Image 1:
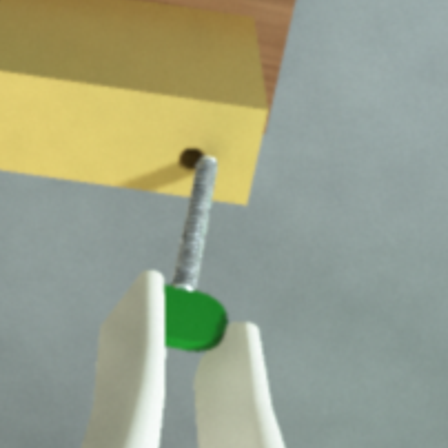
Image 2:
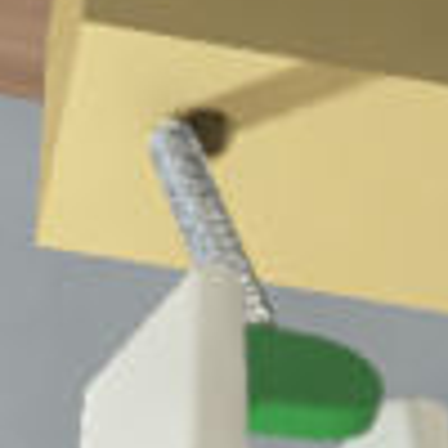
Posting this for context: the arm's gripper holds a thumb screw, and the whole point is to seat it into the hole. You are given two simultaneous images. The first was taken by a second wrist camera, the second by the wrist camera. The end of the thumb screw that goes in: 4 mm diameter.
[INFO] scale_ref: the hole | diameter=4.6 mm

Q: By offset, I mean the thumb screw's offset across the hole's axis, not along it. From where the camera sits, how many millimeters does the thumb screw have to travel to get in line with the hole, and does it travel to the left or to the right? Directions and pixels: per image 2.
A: 2.9 mm, to the right
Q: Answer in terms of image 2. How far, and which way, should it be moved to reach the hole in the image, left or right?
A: 2.9 mm right
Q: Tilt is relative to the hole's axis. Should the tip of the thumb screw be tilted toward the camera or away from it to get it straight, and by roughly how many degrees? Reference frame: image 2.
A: Toward the camera, 3°
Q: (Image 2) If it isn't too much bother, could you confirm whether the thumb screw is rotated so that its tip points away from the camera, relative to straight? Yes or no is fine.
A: Yes
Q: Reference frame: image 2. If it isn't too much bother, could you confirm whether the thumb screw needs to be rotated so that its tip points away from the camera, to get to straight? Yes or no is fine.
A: No
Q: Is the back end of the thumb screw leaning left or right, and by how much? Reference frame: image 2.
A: Right, 7°
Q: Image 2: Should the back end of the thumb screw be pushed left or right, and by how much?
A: Left, 7°
